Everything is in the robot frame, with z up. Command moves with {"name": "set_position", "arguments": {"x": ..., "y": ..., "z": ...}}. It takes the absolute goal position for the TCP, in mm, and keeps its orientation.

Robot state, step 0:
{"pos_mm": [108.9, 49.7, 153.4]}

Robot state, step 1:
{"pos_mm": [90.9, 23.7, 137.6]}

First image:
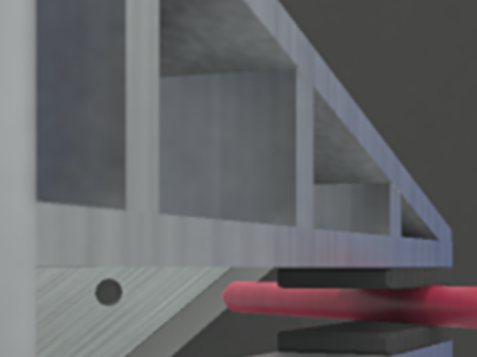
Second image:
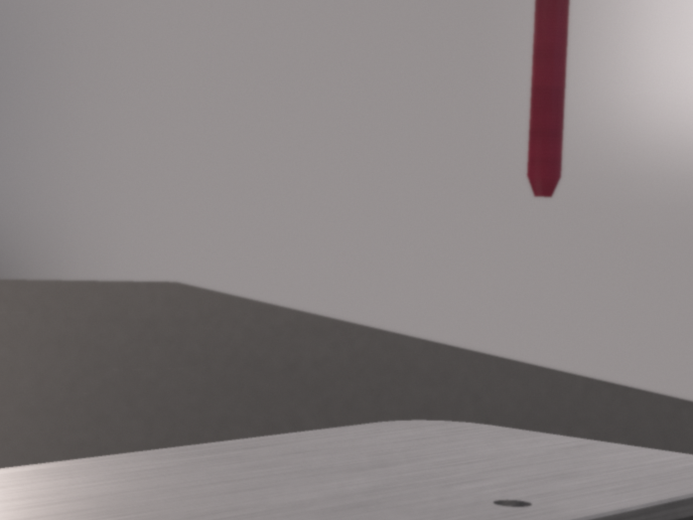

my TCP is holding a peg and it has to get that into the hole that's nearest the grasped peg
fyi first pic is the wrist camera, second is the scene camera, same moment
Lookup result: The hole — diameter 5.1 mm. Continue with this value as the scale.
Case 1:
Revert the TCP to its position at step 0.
{"name": "set_position", "arguments": {"x": 108.9, "y": 49.7, "z": 153.4}}
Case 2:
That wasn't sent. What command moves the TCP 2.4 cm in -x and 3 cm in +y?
{"name": "set_position", "arguments": {"x": 66.9, "y": 53.7, "z": 137.6}}
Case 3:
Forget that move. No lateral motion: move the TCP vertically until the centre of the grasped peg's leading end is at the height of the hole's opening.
{"name": "set_position", "arguments": {"x": 90.9, "y": 23.7, "z": 97.3}}
